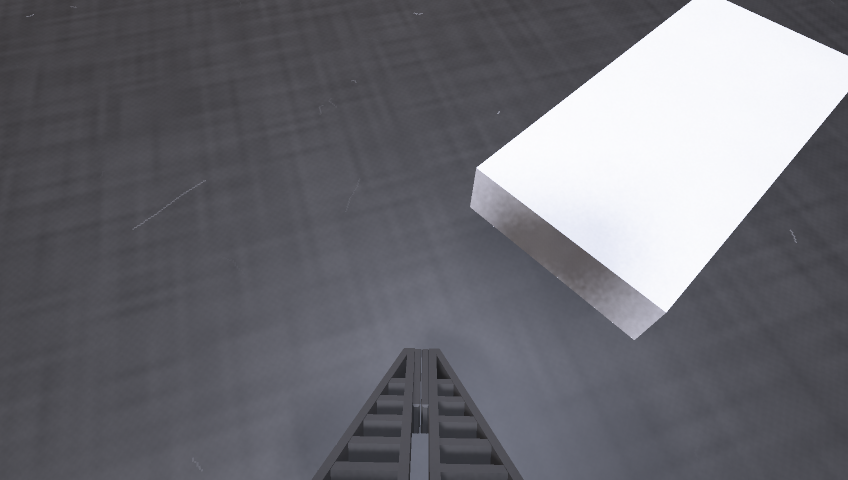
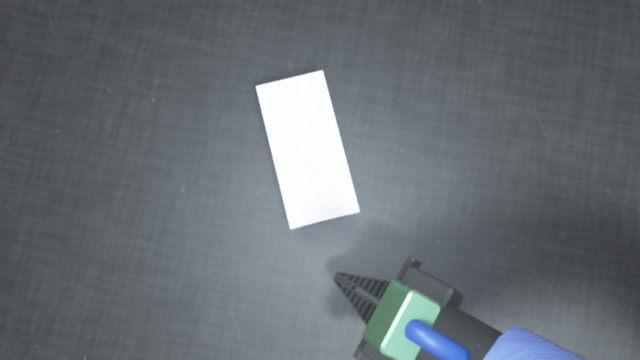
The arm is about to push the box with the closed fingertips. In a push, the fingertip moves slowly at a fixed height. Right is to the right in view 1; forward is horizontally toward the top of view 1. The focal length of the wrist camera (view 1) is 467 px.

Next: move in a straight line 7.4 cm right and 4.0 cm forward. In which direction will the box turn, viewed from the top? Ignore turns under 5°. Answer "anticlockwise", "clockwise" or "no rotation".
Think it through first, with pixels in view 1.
The push goes from (421, 361) to (676, 226).
In view 1, it goes mostly right.
The center of mass is at (675, 134). Projected to the push's height, it's at (684, 121).
The push's line passes below the center of mass.
Pushing right, below the center of mass, turns it counterclockwise.
Answer: anticlockwise

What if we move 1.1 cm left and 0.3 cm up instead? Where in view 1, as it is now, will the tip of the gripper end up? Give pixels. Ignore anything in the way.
(376, 357)

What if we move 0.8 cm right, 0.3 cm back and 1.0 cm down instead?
(452, 383)

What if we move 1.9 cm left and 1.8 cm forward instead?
(350, 293)
